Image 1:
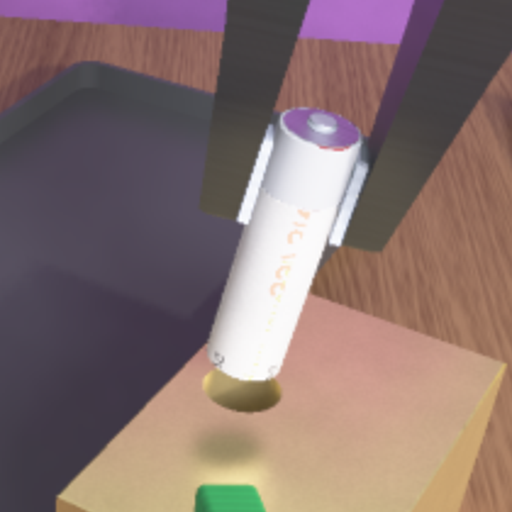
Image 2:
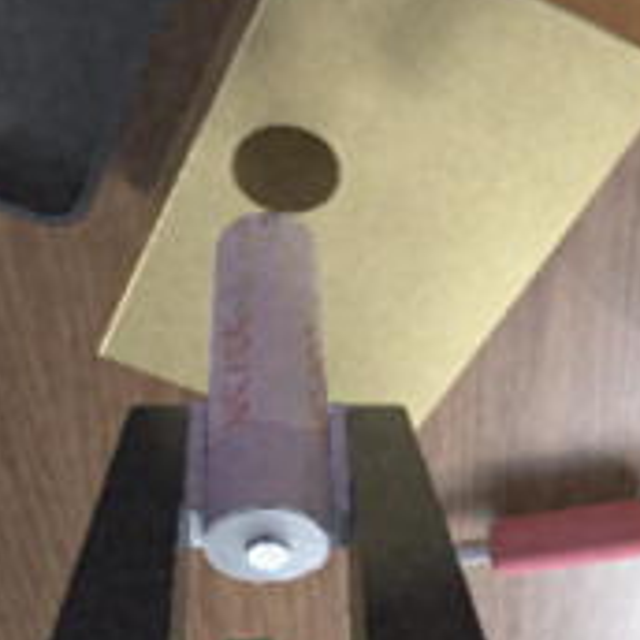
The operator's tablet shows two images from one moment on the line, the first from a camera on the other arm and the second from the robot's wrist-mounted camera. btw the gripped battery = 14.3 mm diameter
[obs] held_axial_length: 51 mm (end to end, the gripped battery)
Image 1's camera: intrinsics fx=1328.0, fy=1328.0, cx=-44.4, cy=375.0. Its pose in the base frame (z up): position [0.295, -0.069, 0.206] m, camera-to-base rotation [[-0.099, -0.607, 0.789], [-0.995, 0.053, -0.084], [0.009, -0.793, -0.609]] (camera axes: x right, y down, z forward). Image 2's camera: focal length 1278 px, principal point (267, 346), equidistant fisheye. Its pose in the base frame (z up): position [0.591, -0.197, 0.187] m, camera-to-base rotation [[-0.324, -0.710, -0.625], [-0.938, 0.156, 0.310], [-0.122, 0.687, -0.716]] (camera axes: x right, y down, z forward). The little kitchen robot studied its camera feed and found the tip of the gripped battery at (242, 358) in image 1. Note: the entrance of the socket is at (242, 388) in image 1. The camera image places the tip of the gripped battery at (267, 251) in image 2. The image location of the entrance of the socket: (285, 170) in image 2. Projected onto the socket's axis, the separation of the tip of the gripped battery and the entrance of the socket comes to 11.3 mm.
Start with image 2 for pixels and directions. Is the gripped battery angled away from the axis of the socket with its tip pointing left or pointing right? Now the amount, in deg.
Left, 7 degrees
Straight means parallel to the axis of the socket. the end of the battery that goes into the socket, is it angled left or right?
left
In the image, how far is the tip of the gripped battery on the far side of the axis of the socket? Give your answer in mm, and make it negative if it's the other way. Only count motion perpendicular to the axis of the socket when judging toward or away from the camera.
5.7
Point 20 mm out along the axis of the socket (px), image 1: (257, 305)
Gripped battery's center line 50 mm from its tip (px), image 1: (321, 126)
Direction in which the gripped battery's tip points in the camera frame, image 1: [-0.13, 0.77, 0.63]
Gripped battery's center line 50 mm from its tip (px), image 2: (267, 546)
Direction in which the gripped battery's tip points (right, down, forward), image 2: [0.00, -0.69, 0.72]
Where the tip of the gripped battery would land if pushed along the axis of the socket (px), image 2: (277, 201)
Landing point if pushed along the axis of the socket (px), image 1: (234, 404)
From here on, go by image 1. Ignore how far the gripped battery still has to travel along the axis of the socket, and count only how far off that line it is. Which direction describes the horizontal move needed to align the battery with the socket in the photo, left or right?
Right
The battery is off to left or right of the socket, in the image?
Left
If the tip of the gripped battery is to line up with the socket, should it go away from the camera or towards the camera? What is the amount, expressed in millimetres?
Away, 5.6 mm
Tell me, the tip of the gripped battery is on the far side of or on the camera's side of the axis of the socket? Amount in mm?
Camera's side, 5.6 mm
